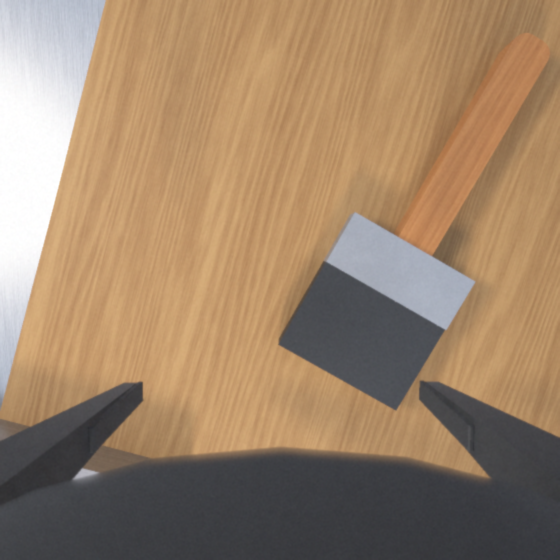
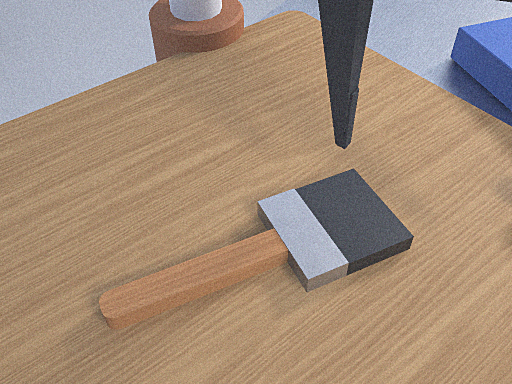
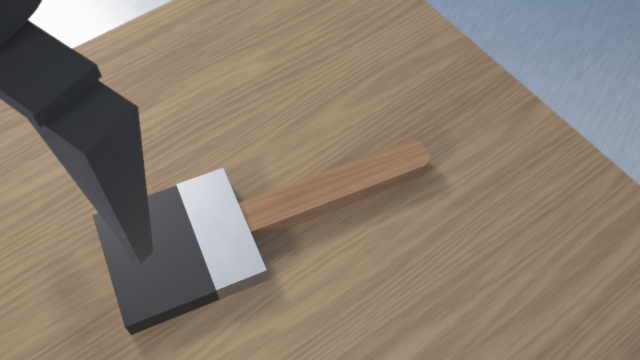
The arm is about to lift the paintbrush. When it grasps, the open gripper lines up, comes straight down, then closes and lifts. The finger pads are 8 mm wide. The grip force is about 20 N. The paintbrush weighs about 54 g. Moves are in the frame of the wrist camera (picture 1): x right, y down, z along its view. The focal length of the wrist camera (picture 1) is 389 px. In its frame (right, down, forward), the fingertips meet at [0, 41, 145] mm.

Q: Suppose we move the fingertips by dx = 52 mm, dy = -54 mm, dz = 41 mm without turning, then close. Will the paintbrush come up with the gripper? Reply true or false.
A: true

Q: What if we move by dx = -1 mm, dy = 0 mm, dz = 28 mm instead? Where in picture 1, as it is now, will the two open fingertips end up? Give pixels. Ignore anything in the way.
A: [162, 372] and [393, 372]

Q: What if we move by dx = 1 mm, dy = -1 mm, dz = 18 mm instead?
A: [161, 376] and [405, 375]

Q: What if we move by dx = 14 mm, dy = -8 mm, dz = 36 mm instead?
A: [200, 352] and [421, 352]

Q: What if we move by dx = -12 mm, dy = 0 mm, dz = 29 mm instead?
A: [139, 372] and [369, 371]

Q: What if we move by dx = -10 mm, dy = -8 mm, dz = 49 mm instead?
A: [158, 347] and [364, 346]
